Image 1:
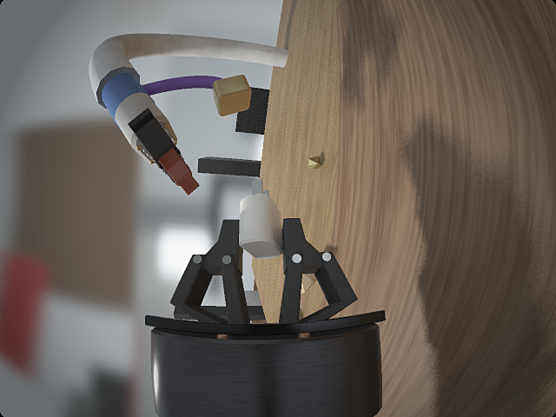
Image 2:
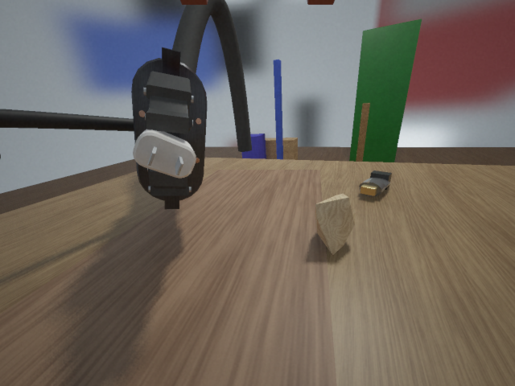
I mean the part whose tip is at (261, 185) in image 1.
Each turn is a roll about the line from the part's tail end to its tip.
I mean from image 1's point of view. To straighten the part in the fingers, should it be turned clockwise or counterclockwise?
Clockwise

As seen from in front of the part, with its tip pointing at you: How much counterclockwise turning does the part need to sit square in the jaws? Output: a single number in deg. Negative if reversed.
19

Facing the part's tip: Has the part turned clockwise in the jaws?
Yes

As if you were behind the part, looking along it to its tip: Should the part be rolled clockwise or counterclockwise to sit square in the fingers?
Clockwise
